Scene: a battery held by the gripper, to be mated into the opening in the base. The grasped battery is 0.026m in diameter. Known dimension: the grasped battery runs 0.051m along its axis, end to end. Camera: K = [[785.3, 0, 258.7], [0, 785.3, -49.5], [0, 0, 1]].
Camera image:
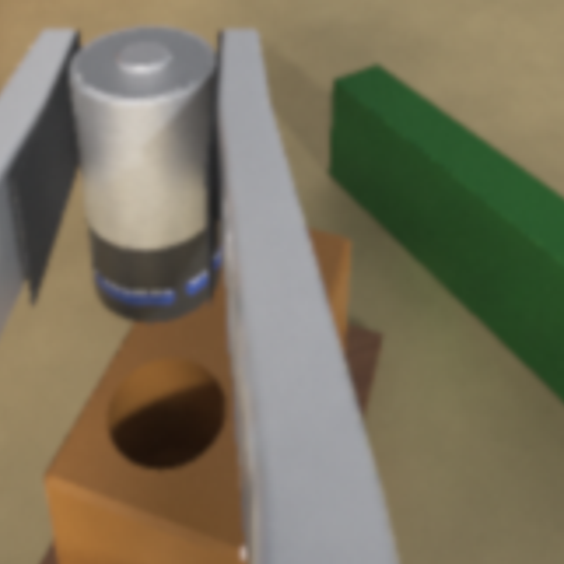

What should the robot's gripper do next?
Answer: It's lined up and straight, so guide it straight in.
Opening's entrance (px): [167, 410]
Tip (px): [158, 271]
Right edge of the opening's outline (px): [225, 401]
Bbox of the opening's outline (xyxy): [107, 358, 226, 470]
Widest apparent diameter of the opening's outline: 123 px
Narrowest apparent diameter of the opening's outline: 108 px
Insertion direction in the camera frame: [0.00, 0.92, 0.40]
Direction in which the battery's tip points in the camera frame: [0.00, 0.92, 0.40]
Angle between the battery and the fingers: 90°
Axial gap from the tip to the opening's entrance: 41.7 mm
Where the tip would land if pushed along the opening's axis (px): [167, 410]
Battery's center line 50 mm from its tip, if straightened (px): [143, 60]
